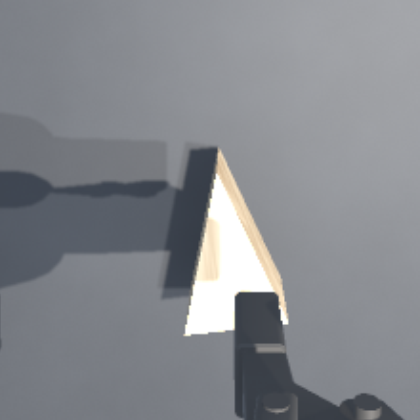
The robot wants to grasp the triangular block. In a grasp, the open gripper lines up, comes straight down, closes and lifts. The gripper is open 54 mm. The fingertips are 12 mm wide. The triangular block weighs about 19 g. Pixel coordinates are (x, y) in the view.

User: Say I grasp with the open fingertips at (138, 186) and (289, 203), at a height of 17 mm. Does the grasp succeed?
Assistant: Yes
